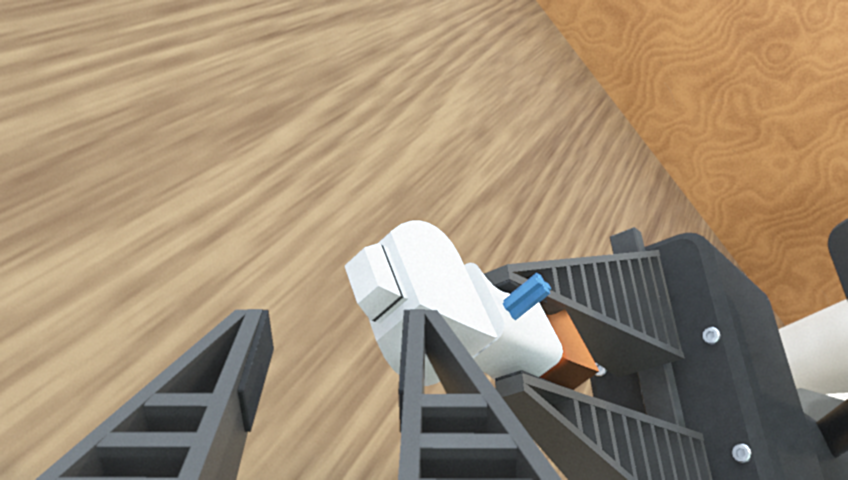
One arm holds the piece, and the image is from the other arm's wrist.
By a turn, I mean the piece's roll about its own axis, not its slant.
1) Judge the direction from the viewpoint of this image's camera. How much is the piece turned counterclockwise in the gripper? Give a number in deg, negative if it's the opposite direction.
19
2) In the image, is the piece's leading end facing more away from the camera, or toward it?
Toward
